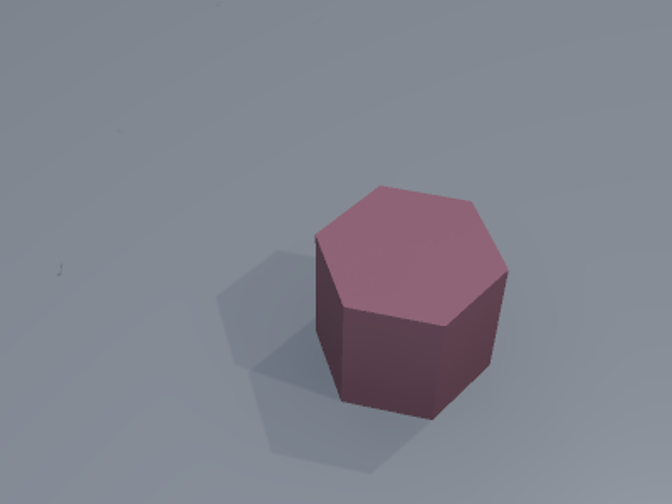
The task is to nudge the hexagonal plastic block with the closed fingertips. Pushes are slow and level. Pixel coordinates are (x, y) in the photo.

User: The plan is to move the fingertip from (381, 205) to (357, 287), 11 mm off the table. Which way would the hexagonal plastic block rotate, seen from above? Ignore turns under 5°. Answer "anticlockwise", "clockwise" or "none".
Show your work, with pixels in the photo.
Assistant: In the photo, it goes mostly down.
The center of mass is at (406, 302). Projected to the push's height, it's at (404, 320).
The push's line passes left of the center of mass.
Pushing down, left of the center of mass, turns it counterclockwise.
Answer: anticlockwise
